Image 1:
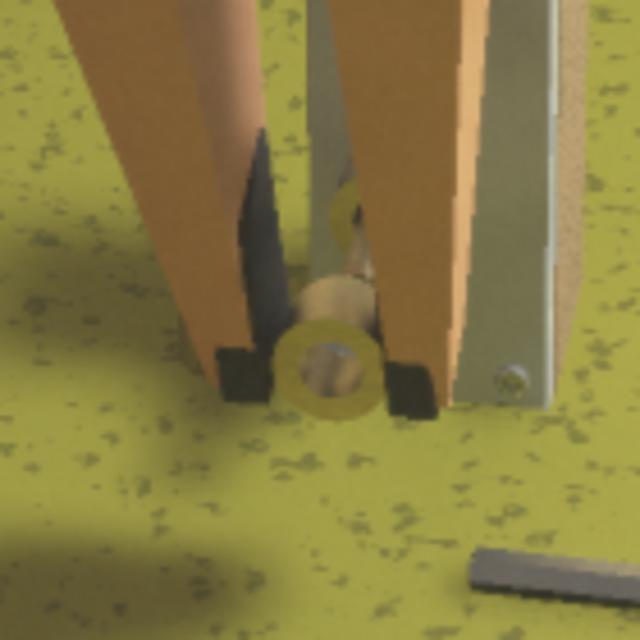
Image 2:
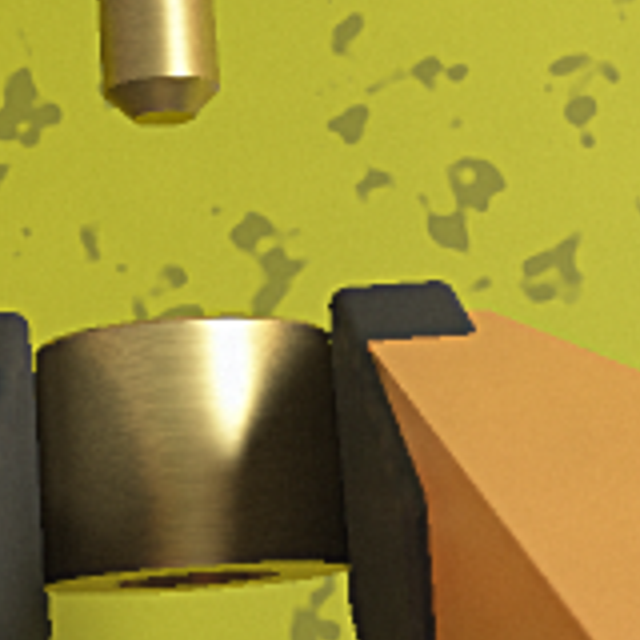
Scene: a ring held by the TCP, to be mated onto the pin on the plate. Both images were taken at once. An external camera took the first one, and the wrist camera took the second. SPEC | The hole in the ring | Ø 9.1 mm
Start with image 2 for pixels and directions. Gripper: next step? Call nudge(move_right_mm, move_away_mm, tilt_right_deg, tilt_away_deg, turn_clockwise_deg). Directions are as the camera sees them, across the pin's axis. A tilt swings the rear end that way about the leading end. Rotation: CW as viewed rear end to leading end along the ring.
nudge(-0.1, 0.2, 0, 0, 0)
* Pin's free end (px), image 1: (360, 285)
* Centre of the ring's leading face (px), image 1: (346, 326)
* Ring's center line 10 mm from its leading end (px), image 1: (334, 360)
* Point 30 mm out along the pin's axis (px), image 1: (324, 386)
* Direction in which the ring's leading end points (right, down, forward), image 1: [0.28, -0.40, 0.87]
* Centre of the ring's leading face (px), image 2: (181, 342)
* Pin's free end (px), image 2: (163, 118)
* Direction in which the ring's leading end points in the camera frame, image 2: [-0.07, -0.93, 0.36]
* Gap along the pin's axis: 12.9 mm
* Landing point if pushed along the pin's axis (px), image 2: (165, 118)
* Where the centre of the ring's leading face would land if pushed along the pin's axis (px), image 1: (361, 284)
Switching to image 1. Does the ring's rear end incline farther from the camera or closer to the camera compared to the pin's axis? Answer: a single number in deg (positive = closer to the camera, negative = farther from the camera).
0
